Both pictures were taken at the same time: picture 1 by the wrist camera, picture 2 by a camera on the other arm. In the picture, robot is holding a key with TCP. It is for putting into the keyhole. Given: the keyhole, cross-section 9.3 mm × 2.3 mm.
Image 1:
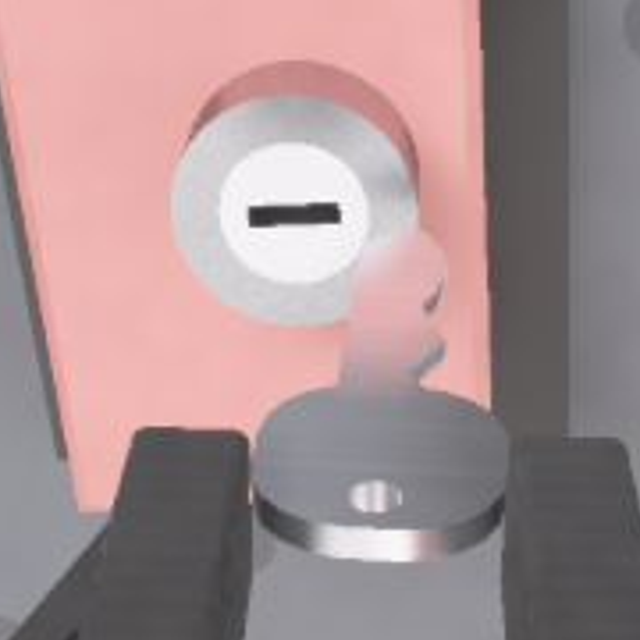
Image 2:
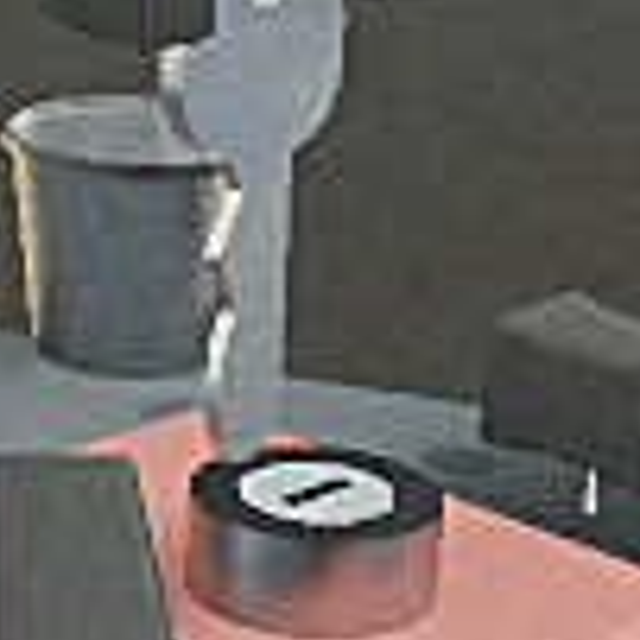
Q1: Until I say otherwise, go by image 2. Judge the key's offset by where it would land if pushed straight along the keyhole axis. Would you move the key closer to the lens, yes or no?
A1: No

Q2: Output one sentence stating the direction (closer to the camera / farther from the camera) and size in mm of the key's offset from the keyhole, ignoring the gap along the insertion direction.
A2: The key is 8.8 mm closer to the camera.

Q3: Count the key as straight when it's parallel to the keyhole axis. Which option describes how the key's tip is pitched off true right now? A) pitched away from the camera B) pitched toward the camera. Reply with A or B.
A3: B

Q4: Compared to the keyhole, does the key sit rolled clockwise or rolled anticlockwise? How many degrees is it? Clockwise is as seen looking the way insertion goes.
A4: clockwise, 5°

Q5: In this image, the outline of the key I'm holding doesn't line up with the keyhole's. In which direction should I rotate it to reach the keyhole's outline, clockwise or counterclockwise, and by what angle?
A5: Counterclockwise, 5°.

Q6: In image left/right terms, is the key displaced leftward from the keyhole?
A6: Yes

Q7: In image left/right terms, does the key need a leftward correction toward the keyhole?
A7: No

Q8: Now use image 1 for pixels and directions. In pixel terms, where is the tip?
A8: [410, 239]

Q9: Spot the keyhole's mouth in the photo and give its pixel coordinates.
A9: [294, 214]

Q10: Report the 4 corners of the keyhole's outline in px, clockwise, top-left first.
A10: [246, 205], [339, 202], [341, 223], [248, 227]

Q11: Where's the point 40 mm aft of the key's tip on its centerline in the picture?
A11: [379, 479]

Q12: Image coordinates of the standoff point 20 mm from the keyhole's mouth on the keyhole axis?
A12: [275, 304]

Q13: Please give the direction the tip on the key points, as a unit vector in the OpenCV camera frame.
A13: [0.07, -0.60, 0.80]

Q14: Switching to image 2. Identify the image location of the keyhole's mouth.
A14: [316, 492]

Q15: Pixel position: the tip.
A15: [236, 458]

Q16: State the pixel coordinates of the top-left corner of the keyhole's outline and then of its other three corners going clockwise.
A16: [275, 500], [338, 476], [356, 483], [293, 507]

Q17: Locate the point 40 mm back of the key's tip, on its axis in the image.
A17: [254, 31]

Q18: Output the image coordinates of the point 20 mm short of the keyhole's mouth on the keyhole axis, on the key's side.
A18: [330, 294]

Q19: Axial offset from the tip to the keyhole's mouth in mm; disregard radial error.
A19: 6.4 mm

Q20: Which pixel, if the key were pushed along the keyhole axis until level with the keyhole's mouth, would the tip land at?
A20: [232, 522]

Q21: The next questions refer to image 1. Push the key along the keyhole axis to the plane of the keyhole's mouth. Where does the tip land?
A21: [412, 212]
